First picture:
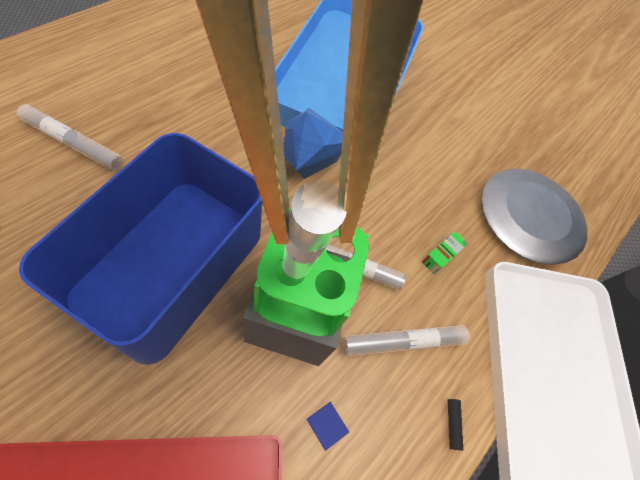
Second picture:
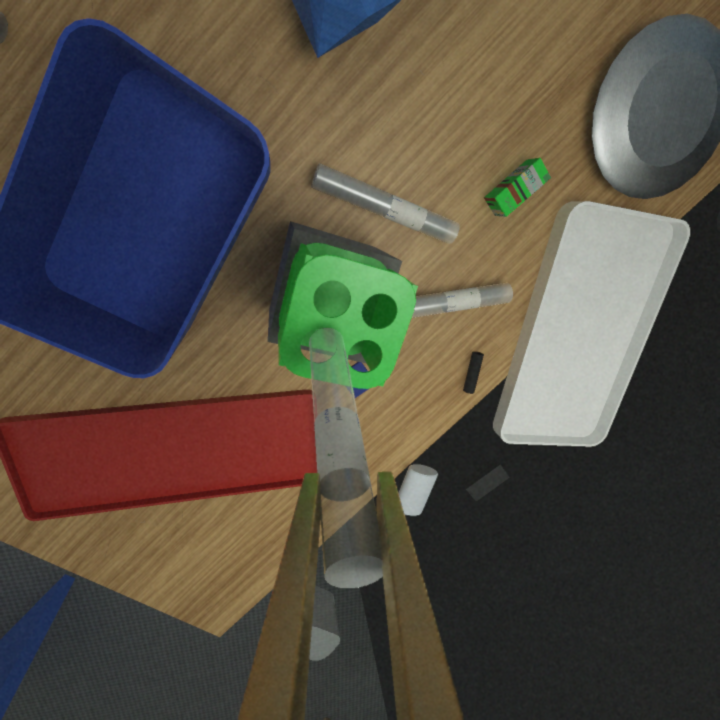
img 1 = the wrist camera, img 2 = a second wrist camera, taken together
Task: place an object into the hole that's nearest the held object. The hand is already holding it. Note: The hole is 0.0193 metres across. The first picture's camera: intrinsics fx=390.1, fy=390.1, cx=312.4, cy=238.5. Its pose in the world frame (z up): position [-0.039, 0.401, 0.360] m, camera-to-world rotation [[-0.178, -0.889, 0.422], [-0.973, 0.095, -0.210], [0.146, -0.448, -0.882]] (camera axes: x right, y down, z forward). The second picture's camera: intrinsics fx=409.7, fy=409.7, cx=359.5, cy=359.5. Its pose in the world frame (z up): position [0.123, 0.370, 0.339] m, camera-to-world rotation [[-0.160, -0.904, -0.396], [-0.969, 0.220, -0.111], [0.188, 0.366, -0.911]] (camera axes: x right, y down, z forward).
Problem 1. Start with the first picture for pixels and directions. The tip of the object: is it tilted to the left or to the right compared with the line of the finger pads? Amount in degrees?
Left, 6°
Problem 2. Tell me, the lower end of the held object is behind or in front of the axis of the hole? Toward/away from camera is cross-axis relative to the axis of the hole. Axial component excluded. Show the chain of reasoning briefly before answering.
The first picture: tip at (296, 264), hole at (290, 271)
The second picture: tip at (326, 341), hole at (319, 346)
Let g be the gap along the axis, d the offset away from the first picture's camera, and s the offset to the right in the first picture
s ≈ 2.7 mm
In the first picture it looks 5.0 mm out along the axis: 0.39 g + 0.92 d - 0.01 s = 5.0
In the second picture it looks -1.3 mm out along the axis: 0.35 g - 0.84 d + 0.42 s = -1.3
Solving: g = 3.1 mm, d = 4.2 mm
Answer: Behind
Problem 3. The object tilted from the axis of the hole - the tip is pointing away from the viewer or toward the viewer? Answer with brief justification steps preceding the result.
Tip at (296, 264)
50 mm back along its center line: (302, 248)
If it were straight, that would be at (307, 226)
The difference has a component of 21.9 px toward the viewer
At about 1.77 px/mm, that's 21.9 / 1.77 = 12.4 mm
Its rear end leans asin(12.4 / 50) = 14° that way, so its tip points away from the viewer
Answer: Away
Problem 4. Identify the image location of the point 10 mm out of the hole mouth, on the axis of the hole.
(292, 265)
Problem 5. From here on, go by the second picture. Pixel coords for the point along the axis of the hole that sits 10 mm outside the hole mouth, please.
(321, 353)
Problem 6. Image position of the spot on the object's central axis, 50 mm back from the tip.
(334, 406)
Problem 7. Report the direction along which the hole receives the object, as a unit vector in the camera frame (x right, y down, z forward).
[-0.19, -0.37, 0.91]
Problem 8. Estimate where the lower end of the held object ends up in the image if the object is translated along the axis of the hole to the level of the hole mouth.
(325, 339)
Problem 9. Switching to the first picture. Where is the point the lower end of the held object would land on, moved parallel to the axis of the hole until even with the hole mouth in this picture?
(296, 266)
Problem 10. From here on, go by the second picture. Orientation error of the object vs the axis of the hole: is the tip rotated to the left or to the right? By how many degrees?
Right, 6°
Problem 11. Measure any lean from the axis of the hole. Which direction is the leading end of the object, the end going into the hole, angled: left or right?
right
